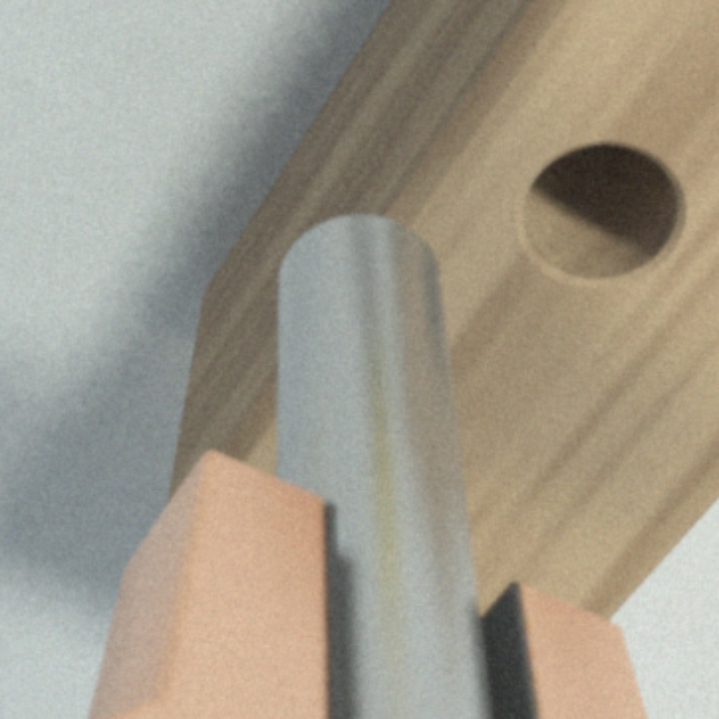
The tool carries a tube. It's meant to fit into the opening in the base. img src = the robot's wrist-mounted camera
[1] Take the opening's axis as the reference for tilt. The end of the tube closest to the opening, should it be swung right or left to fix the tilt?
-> It should be swung right.

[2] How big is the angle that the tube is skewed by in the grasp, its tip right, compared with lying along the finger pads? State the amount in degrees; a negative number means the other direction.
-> 0

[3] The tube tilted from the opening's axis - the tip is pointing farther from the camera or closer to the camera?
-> closer

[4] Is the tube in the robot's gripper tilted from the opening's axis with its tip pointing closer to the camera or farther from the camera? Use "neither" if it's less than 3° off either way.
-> neither

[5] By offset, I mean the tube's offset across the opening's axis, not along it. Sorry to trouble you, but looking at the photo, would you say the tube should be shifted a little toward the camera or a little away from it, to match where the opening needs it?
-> away

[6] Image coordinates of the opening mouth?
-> (600, 217)

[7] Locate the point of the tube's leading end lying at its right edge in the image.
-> (441, 277)

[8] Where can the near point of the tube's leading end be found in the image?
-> (352, 215)

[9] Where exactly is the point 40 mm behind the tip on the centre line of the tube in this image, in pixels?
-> (378, 634)

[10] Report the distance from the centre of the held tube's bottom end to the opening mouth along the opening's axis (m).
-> 0.0183 m

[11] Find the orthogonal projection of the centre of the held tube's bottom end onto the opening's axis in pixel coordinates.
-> (619, 329)

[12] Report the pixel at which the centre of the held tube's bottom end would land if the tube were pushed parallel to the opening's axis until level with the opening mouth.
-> (365, 174)

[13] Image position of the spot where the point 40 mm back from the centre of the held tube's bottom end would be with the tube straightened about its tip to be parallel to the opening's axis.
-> (344, 621)
